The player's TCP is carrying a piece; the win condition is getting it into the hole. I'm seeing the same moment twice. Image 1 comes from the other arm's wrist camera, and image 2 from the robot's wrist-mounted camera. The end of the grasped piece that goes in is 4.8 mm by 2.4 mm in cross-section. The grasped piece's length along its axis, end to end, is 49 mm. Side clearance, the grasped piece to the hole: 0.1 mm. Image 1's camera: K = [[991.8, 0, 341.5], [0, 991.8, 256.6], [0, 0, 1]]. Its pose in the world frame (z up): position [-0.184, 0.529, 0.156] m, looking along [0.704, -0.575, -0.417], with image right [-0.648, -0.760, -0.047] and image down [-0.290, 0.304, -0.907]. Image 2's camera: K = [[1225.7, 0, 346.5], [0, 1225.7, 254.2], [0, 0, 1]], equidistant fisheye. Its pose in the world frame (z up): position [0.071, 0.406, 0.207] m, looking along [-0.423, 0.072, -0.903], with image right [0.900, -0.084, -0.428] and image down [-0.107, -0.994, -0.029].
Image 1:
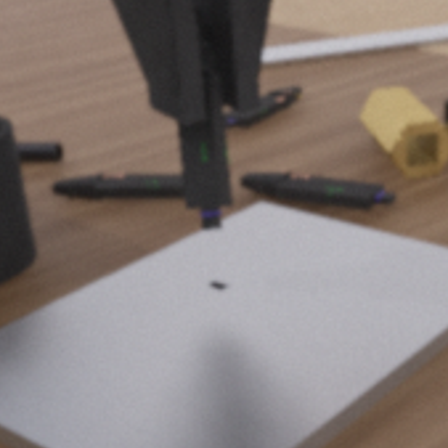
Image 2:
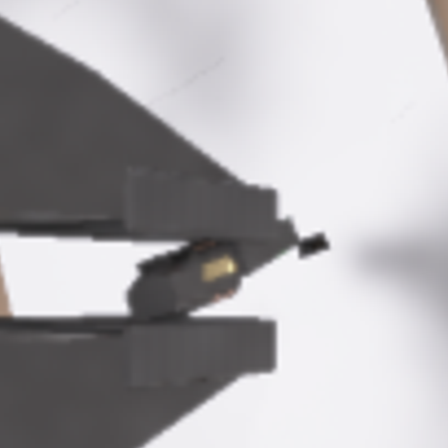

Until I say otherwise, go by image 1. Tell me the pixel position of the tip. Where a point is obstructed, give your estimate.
(211, 229)
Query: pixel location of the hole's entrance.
(218, 285)
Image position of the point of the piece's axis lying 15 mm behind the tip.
(204, 163)
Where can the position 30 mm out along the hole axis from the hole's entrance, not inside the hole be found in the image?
(204, 163)
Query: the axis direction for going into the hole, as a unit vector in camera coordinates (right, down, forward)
[0.05, 0.91, 0.42]
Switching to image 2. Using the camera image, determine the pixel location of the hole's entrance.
(312, 245)
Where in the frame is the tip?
(262, 240)
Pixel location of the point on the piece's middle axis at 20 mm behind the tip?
(226, 259)
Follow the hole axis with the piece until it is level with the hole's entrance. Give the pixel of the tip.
(312, 244)
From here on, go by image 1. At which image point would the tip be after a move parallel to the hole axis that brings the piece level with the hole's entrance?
(217, 285)
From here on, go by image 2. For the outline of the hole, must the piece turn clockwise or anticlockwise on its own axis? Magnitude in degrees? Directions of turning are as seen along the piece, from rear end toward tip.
Hard to tell from this view: probably between 22° clockwise and 11° anticlockwise. I'd look again from closer, or from another side.
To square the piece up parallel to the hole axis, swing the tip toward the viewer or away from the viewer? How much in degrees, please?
18° toward
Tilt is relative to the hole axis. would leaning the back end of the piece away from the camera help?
yes
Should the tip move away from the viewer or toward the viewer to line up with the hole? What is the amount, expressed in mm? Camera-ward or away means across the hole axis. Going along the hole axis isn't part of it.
0 mm
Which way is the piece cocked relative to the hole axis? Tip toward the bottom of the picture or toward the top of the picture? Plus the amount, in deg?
7° up
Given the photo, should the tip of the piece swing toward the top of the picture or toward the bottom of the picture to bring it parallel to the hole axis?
down
